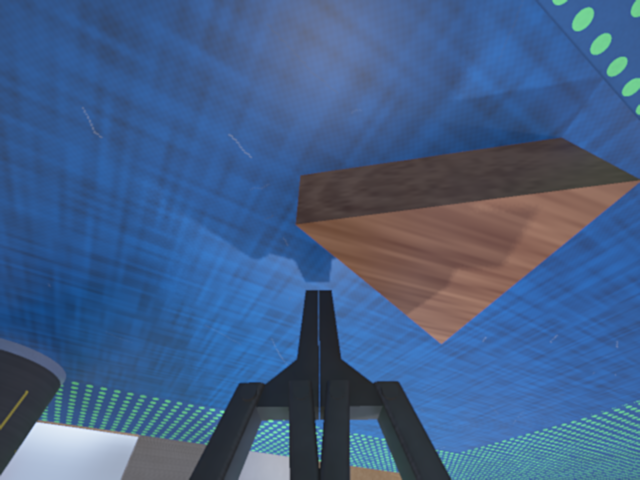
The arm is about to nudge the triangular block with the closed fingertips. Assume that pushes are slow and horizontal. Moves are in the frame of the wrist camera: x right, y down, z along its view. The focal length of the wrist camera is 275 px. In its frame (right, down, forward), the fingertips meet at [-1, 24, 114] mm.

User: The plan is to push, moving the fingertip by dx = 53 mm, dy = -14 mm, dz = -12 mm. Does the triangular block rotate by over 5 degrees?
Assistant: Yes.

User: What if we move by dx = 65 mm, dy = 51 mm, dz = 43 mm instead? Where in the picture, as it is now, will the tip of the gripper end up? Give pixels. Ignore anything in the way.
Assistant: [433, 371]
